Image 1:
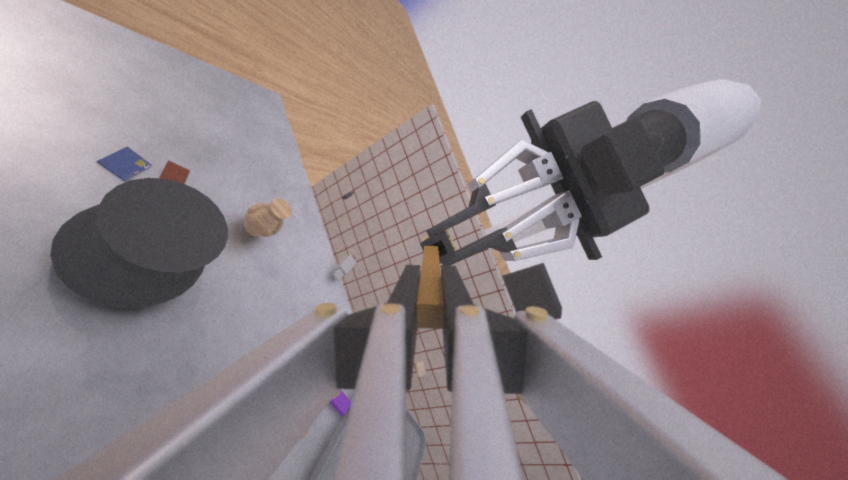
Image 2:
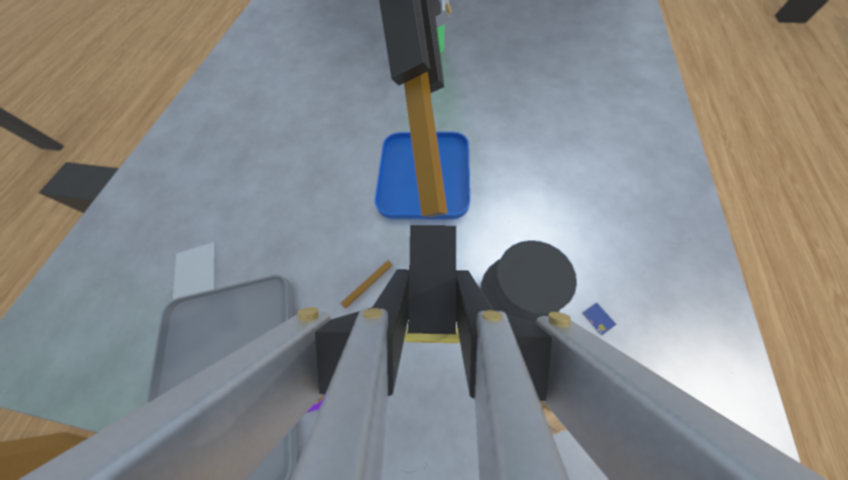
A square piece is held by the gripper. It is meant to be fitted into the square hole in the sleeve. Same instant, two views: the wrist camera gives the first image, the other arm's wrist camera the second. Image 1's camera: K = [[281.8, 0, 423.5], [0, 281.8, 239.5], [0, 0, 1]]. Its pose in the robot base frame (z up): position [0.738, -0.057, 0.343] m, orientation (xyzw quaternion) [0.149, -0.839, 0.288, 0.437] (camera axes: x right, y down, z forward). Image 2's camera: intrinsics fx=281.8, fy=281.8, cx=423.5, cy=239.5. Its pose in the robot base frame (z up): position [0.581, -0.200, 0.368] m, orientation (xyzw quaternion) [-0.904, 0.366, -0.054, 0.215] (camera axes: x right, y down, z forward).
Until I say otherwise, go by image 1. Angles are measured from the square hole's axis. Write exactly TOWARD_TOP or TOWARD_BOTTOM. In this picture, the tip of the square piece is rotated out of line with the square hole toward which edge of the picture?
TOWARD_TOP

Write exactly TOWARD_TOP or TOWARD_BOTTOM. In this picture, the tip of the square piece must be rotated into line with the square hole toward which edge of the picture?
TOWARD_BOTTOM

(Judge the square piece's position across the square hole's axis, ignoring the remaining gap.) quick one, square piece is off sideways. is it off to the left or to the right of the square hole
to the left

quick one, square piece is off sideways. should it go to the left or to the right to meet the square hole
to the right

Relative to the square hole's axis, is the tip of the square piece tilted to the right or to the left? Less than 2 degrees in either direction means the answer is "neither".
left

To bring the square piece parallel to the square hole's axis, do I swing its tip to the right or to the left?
right

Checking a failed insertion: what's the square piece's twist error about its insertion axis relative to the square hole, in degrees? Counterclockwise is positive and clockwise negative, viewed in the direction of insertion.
-27°

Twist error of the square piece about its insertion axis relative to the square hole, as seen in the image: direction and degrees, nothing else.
clockwise 27°

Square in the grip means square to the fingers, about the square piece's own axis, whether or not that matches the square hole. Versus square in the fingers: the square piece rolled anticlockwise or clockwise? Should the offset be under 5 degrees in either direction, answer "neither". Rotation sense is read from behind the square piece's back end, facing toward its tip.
neither

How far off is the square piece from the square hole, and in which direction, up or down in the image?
1.3 mm down

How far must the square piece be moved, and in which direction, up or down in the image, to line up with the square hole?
1.3 mm up
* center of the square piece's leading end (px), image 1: [430, 252]
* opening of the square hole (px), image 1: [437, 249]
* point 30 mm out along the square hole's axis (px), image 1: [435, 255]
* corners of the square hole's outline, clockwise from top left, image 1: [428, 246], [441, 239], [447, 253], [434, 259]
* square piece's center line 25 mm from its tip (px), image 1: [430, 264]
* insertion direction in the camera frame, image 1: [0.08, -0.06, 0.99]
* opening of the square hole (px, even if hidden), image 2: [433, 227]
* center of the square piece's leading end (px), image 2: [434, 214]
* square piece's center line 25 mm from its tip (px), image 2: [426, 157]
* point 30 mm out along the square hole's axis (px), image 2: [434, 154]
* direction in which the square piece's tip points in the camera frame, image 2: [0.13, 0.99, -0.08]
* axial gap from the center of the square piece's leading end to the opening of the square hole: 5.9 mm
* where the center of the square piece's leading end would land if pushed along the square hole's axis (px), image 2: [434, 228]
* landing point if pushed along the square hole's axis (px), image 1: [431, 251]

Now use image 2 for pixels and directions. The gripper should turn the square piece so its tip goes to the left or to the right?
So the tip goes to the left.

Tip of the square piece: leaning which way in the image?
Right

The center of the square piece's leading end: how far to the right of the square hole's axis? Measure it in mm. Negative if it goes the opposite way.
0.6
